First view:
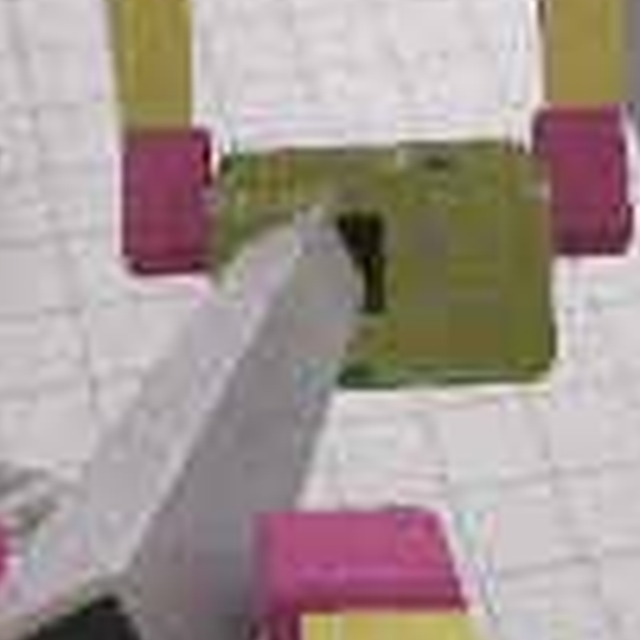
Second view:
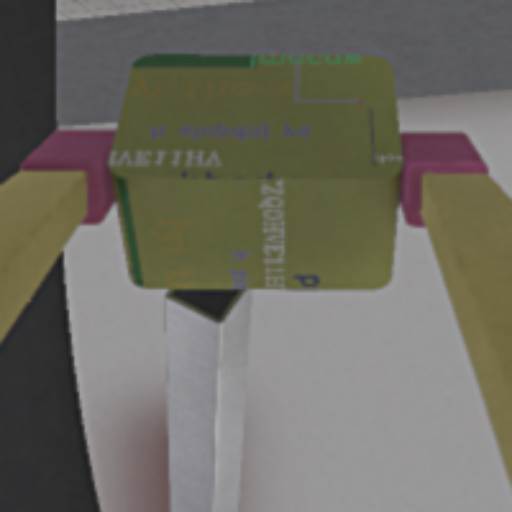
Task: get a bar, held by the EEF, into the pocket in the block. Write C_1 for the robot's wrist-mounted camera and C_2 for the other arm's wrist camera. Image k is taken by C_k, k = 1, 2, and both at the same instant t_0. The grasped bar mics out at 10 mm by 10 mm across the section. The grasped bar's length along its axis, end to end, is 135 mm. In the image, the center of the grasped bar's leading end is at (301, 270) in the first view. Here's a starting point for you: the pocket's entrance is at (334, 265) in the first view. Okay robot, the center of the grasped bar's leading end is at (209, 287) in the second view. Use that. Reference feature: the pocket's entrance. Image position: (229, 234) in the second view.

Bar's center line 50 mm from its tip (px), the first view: (255, 362)
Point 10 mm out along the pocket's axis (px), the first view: (336, 280)
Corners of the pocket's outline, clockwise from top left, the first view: (282, 218), (382, 214), (386, 312), (287, 317)
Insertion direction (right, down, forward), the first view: [0.04, -0.15, 0.99]
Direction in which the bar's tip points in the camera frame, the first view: [0.12, -0.15, 0.98]
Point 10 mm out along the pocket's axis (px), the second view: (232, 278)
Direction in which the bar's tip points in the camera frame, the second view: [0.08, -0.78, -0.62]
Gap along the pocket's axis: 10.5 mm
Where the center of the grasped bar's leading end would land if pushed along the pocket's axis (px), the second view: (205, 241)
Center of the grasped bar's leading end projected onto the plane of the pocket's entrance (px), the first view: (301, 255)
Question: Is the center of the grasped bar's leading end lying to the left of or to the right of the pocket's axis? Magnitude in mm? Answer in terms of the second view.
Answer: Left, 3.6 mm
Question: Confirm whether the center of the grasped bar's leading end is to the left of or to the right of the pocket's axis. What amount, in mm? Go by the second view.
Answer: Left, 3.6 mm
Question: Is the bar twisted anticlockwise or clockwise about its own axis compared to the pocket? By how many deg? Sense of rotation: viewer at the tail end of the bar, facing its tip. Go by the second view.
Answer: Anticlockwise, 27°
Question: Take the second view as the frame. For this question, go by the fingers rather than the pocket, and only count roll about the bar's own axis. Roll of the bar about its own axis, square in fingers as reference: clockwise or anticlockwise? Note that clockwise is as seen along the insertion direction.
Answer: Anticlockwise
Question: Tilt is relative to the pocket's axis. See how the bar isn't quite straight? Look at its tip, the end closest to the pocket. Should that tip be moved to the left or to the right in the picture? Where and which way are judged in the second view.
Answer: Left
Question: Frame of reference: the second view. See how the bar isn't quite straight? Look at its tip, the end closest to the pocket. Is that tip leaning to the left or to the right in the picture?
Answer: Right
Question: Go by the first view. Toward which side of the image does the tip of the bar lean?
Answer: Right
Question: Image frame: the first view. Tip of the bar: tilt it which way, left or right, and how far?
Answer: 4° to the left
